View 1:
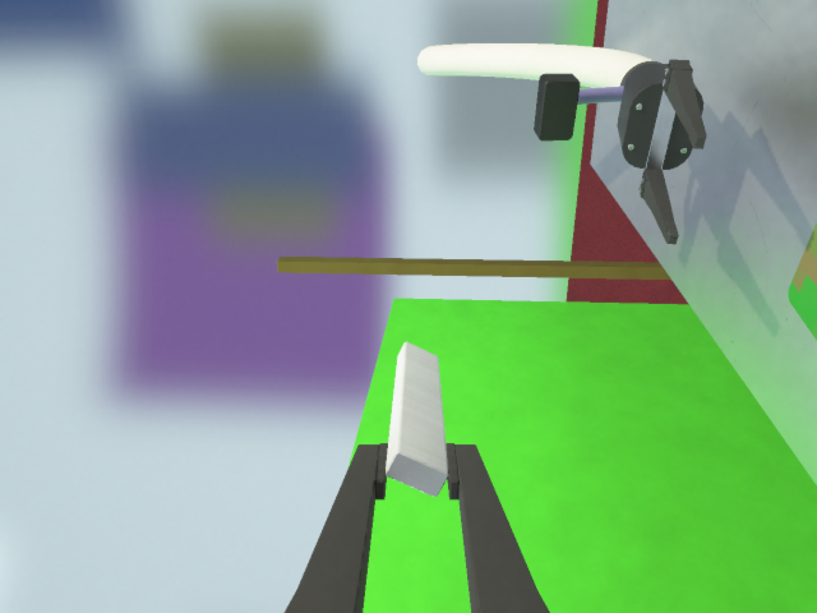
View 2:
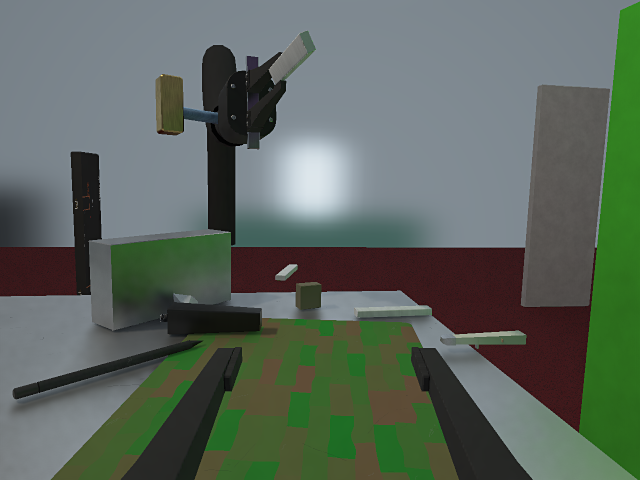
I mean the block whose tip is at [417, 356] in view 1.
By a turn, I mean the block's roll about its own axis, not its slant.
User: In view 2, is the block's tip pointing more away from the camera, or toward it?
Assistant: toward
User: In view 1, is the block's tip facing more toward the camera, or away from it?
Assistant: away
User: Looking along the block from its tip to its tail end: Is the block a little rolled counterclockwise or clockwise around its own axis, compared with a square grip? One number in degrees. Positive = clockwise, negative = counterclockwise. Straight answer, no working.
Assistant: -26
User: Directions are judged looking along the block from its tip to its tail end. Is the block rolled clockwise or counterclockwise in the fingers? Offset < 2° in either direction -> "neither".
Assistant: counterclockwise
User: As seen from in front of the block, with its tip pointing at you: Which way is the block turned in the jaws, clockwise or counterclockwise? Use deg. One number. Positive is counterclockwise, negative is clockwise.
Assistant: 26
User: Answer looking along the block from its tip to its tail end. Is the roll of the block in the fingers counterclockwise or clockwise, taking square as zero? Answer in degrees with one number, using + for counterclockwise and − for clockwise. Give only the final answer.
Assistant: 26
